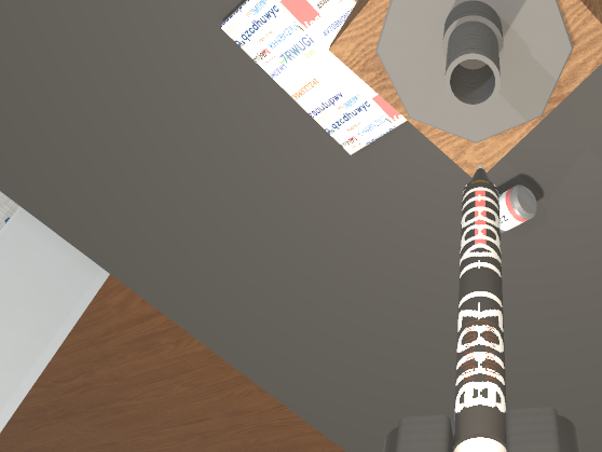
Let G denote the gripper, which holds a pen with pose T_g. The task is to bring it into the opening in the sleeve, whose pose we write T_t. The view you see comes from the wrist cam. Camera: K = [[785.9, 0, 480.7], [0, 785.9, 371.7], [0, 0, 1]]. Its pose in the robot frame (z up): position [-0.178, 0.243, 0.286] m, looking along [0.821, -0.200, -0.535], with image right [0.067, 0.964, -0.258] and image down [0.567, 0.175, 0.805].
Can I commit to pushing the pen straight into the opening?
Not yet. Move the pen 3 mm to the left. Then guide it straight in.
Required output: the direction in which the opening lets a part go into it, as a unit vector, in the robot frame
[0.26, -0.27, -0.93]
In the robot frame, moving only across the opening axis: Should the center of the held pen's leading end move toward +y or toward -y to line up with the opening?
-y
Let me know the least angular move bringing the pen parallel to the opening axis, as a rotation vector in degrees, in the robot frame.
[0, -1, 0]
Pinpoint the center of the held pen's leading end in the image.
(480, 166)
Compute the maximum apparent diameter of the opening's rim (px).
46
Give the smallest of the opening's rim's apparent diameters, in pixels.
45
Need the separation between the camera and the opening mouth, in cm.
29.8 cm
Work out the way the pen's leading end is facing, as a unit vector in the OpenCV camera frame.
[0.00, -0.65, 0.76]
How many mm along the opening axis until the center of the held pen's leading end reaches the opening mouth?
69 mm
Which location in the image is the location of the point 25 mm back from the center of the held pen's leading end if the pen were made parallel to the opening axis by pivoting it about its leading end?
(481, 208)
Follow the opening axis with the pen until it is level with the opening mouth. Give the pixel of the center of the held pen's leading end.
(479, 79)
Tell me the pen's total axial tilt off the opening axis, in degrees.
1
